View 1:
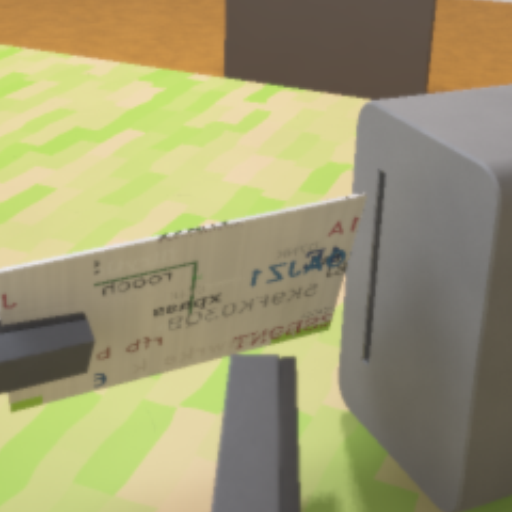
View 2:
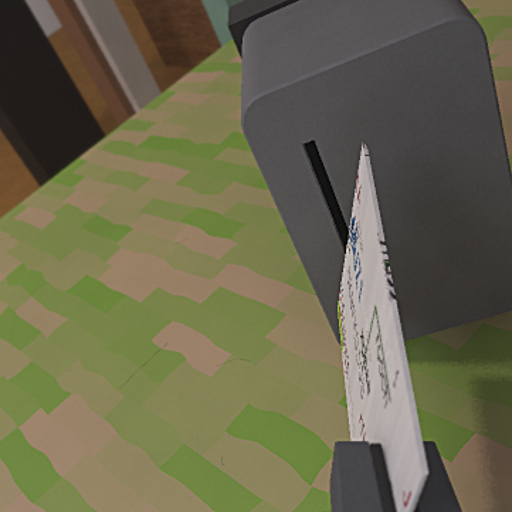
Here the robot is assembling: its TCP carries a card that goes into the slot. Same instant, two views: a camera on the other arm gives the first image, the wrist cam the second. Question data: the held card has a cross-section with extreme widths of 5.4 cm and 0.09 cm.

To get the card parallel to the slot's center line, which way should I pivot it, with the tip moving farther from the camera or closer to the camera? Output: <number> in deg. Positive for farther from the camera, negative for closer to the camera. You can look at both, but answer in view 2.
5

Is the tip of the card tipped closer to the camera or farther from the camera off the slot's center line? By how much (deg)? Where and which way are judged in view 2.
closer, 5°

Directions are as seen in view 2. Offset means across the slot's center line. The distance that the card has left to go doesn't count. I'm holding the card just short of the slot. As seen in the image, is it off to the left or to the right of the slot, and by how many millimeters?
To the right, 1.7 mm
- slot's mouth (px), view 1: (373, 271)
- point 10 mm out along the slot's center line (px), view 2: (346, 251)
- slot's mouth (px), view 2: (342, 229)
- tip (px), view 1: (346, 265)
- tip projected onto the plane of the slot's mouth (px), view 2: (346, 213)

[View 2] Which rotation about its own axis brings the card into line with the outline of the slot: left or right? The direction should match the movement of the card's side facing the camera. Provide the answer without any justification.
left
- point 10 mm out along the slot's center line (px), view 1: (339, 277)
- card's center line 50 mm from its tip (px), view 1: (157, 310)
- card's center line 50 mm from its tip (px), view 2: (371, 388)
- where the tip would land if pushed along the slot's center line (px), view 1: (379, 259)
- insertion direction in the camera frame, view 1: [0.90, -0.13, 0.42]
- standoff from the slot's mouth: 9.8 mm

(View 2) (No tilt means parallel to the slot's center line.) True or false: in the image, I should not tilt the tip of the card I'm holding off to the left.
False

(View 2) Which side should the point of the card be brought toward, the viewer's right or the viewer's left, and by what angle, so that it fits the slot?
The viewer's left, 2°
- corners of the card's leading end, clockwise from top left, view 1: (365, 195), (367, 198), (330, 326), (329, 324)
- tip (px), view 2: (350, 234)

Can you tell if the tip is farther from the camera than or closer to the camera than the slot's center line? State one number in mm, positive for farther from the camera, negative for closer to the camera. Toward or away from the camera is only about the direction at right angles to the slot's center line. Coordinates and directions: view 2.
-4.9

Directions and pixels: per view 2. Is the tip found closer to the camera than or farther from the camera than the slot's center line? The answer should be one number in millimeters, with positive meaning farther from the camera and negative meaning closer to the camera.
-4.9

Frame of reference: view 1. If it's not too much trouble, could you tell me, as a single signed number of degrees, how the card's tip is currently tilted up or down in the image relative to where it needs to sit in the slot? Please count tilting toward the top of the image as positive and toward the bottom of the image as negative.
+2°
